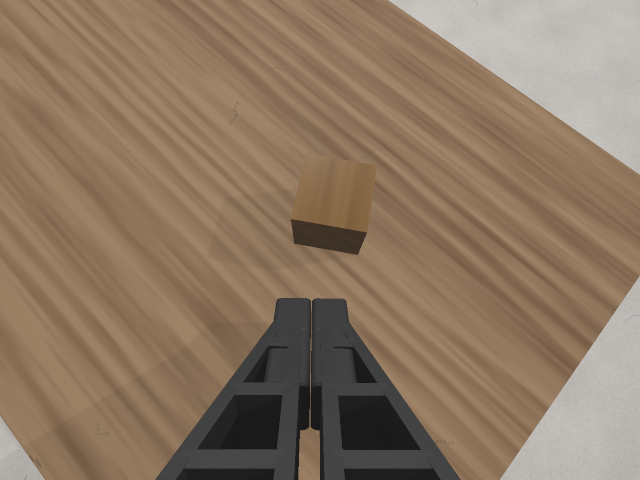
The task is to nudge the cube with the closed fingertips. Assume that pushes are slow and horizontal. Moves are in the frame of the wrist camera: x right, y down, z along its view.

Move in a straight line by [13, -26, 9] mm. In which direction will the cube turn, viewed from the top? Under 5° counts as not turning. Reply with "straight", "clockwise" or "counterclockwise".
counterclockwise
